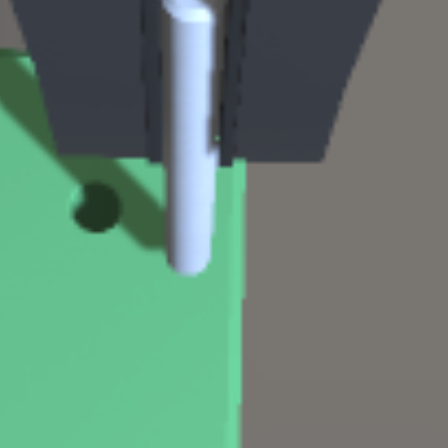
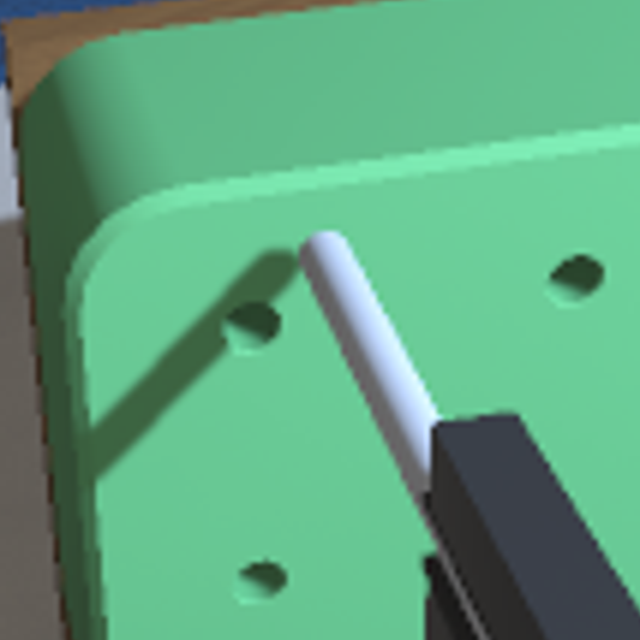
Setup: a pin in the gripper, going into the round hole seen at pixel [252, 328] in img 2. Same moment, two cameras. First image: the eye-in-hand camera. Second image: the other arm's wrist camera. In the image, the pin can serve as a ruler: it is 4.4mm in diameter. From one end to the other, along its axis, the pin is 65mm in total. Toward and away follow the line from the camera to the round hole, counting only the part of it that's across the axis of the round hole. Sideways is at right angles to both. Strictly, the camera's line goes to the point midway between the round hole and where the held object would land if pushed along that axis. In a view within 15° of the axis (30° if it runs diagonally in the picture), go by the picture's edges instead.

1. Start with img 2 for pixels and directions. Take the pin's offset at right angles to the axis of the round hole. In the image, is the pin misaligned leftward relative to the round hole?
No

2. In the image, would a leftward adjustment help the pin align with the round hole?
Yes

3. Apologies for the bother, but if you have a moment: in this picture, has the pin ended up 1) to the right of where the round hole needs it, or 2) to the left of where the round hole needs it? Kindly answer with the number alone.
1

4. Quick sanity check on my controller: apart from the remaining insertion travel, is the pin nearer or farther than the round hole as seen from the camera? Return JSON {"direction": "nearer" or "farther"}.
{"direction": "nearer"}
